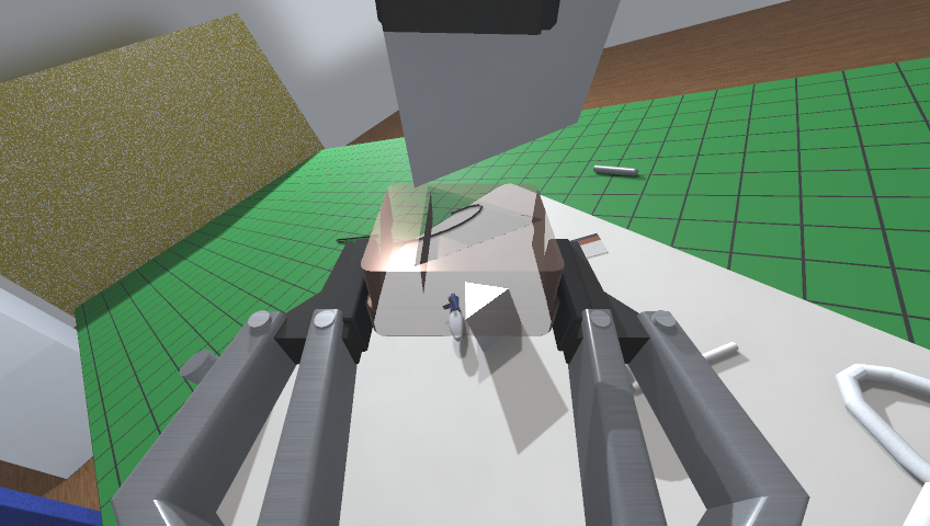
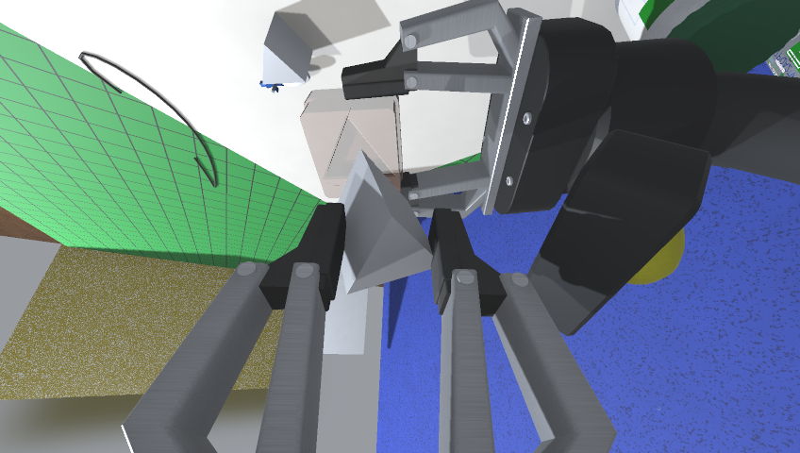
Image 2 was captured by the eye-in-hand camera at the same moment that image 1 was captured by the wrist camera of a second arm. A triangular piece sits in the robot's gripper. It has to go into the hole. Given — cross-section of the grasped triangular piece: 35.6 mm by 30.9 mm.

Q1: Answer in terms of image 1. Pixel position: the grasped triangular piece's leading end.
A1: (474, 121)
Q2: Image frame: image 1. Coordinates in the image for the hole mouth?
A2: (462, 219)
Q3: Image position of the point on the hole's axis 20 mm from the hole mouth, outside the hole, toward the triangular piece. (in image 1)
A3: (462, 150)
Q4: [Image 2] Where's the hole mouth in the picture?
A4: (355, 159)
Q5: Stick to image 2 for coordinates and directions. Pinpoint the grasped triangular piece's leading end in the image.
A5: (367, 192)
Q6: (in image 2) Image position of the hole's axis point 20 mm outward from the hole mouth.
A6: (350, 183)
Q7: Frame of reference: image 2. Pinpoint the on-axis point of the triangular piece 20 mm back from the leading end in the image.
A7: (380, 224)
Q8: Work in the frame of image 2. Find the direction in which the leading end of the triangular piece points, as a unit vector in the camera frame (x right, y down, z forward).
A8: [-0.32, -0.68, 0.67]
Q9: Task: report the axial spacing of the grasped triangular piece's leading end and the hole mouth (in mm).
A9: 29.5
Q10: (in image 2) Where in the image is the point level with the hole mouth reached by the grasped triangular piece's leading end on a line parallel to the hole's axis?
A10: (372, 154)
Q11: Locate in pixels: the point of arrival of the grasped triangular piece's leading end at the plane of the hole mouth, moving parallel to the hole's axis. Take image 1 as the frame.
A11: (471, 238)
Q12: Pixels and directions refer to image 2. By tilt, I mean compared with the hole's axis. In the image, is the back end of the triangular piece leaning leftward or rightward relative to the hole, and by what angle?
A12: Rightward, 18°
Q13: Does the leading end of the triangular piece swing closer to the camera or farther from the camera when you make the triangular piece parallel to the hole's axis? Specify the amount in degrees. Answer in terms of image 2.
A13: 5 deg closer
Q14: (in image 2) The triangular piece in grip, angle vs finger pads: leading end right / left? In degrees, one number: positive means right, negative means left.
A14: -19
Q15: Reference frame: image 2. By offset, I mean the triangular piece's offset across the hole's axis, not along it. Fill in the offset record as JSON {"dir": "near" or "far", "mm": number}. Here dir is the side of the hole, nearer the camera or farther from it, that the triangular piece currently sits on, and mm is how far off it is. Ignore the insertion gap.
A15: {"dir": "near", "mm": 4.9}
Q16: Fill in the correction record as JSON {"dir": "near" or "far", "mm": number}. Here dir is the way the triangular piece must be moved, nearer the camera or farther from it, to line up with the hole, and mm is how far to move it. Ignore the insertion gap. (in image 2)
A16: {"dir": "far", "mm": 4.9}
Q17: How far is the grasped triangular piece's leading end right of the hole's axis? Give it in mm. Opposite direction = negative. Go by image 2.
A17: 7.9
